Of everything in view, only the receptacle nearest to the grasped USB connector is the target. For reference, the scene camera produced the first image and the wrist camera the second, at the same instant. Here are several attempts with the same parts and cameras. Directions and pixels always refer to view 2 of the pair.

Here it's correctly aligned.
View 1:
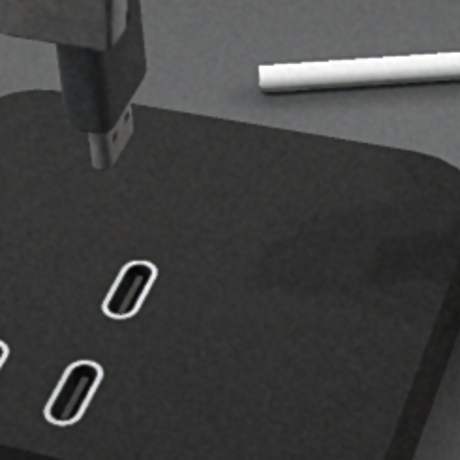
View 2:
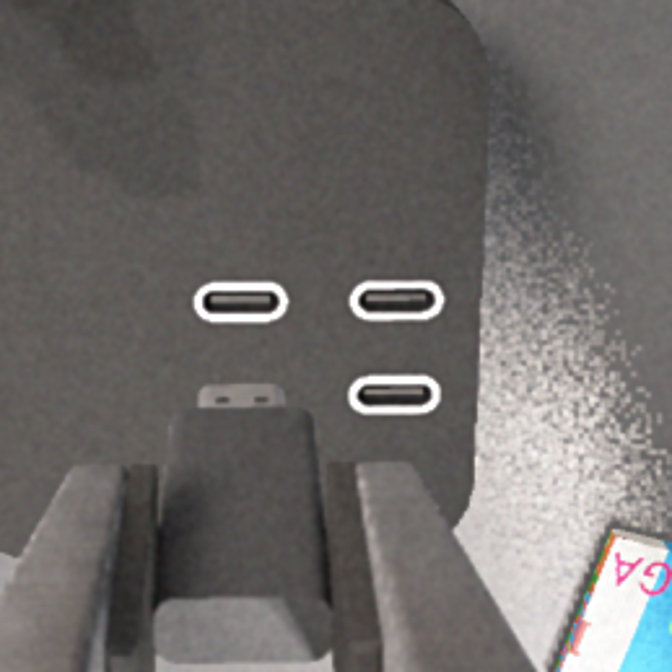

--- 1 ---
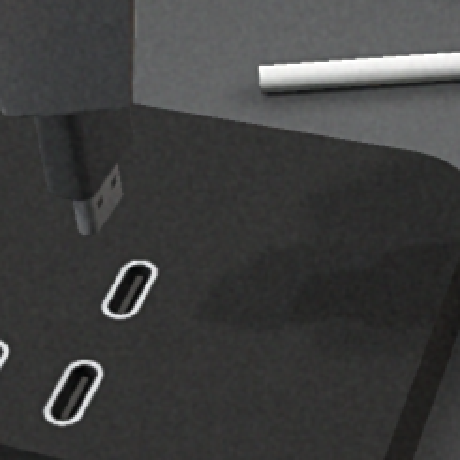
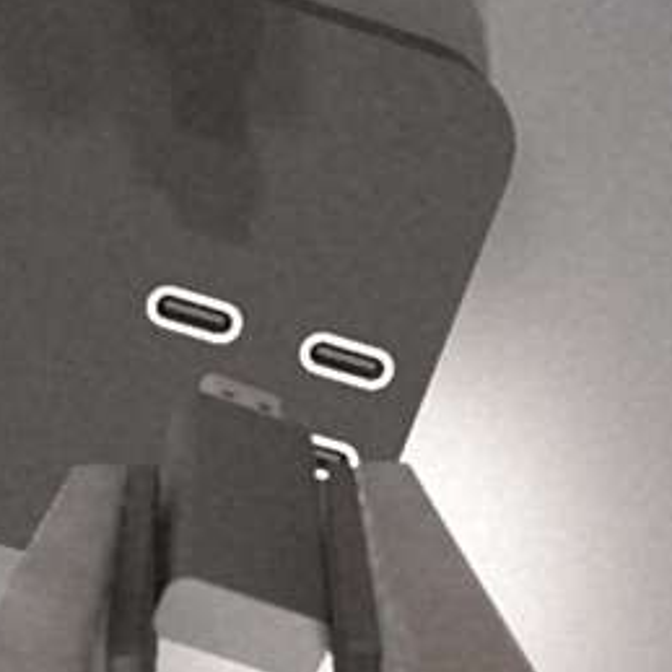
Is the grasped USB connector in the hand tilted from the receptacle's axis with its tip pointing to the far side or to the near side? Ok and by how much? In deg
near side, 2°

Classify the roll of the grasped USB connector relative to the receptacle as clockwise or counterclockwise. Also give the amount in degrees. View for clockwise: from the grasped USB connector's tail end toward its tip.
clockwise, 4°

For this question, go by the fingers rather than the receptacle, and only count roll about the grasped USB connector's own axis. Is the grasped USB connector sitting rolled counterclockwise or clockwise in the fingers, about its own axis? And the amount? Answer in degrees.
clockwise, 22°

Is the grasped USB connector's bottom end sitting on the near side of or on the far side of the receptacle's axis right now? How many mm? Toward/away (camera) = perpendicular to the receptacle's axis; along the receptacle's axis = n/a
far side, 1.5 mm

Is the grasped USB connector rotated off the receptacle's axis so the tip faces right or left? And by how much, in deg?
0°

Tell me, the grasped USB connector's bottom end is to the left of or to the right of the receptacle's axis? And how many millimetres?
right, 5.0 mm

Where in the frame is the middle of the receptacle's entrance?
[194, 314]

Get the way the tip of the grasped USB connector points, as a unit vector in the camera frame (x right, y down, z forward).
[-0.01, -0.25, 0.97]
